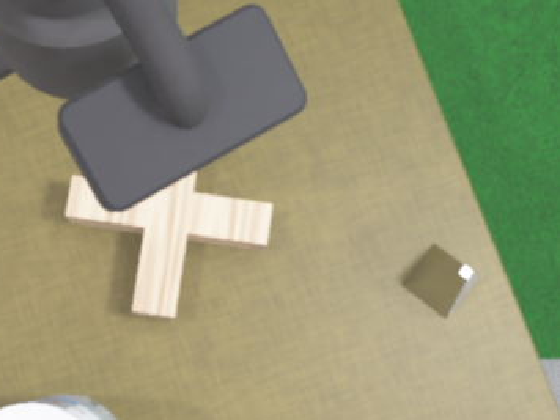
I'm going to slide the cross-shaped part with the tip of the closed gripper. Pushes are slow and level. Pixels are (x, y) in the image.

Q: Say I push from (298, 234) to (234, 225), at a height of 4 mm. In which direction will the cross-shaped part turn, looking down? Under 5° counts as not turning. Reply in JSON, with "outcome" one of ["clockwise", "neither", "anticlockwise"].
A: {"outcome": "neither"}
